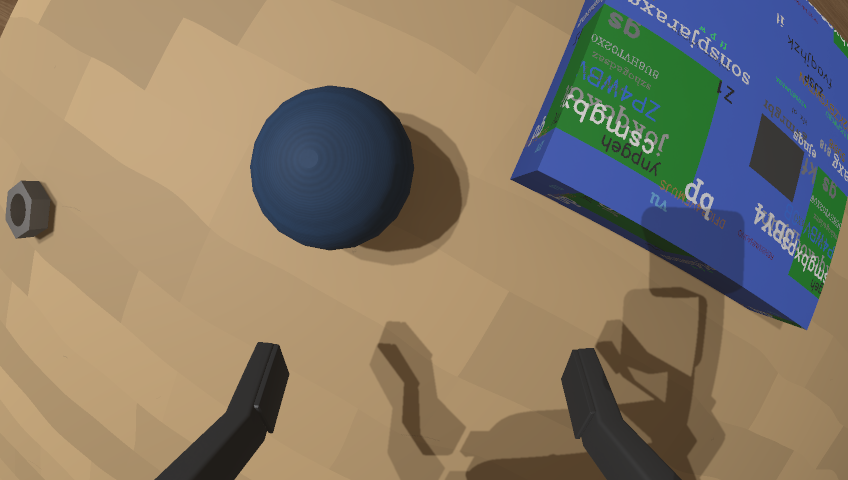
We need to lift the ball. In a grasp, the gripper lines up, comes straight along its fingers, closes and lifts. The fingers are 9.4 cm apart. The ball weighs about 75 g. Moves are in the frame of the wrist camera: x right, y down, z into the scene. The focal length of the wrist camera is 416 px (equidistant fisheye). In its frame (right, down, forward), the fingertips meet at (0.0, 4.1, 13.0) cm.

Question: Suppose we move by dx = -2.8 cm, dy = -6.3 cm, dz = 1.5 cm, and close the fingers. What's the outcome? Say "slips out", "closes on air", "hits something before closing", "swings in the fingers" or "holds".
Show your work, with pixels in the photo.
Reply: Open fingertips: (227, 180) and (479, 179)
Their height above the table: 4.1 cm
Way in: clear.
The fingers overlap it by 2.0 cm from their tips.
Width at the pads: 5.6 cm
Once gripped, the pads press on it about 20° from head-on.
Weight: about 75 g
Center of mass: (332, 167)
The pads can hold that.
Answer: holds
